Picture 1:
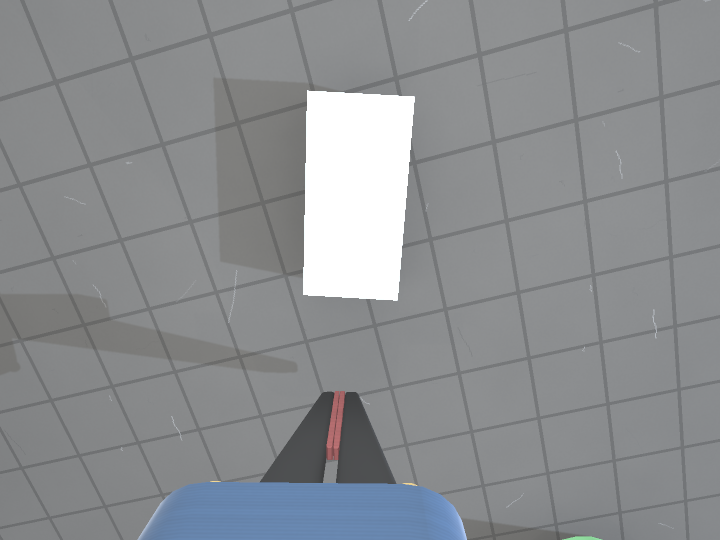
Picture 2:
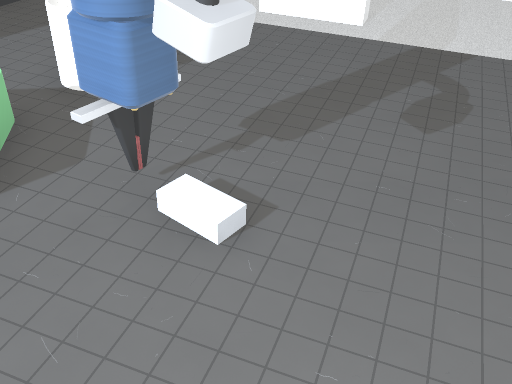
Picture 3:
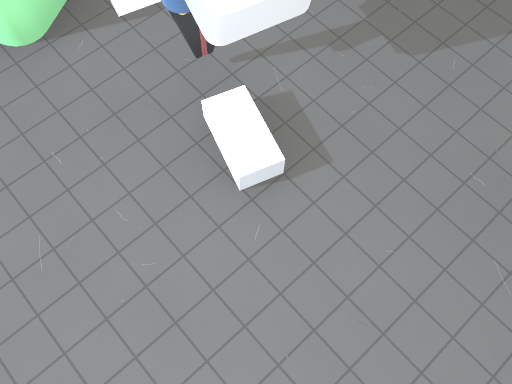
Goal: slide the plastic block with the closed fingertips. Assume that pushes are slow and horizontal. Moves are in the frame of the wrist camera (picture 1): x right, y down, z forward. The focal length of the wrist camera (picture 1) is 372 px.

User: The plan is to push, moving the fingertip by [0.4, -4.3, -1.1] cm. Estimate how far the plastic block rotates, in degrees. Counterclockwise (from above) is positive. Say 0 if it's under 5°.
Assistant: 0

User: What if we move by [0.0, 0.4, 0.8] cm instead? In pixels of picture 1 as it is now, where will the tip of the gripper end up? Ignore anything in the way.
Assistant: [341, 398]

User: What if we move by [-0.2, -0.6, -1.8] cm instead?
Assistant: [329, 397]

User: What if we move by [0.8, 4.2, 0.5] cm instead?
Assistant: [361, 504]
